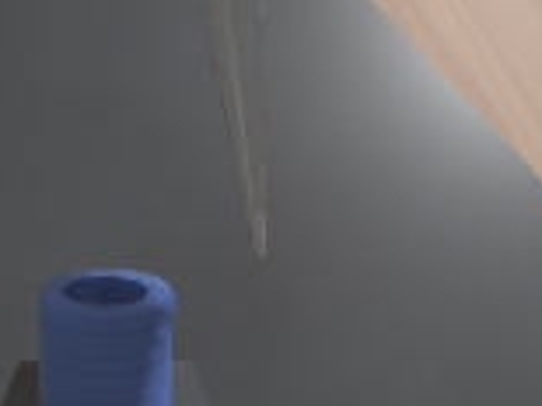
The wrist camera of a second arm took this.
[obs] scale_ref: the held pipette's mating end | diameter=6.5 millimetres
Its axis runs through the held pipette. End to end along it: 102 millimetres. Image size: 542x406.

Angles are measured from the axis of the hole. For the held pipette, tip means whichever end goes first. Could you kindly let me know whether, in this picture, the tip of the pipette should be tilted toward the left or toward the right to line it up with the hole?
The tip should be tilted toward the left.
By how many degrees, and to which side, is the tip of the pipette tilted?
9° to the right
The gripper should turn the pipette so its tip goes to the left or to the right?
So the tip goes to the left.
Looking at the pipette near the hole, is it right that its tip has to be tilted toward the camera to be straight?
No
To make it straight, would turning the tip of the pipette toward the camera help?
No
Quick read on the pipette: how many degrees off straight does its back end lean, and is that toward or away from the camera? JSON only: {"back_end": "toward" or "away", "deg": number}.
{"back_end": "away", "deg": 11}
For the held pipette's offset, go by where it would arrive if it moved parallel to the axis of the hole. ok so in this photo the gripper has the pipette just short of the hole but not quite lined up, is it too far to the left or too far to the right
too far to the right
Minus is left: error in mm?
16.5 mm
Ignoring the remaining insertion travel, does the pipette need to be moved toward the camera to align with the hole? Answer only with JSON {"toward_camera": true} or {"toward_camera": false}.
{"toward_camera": false}
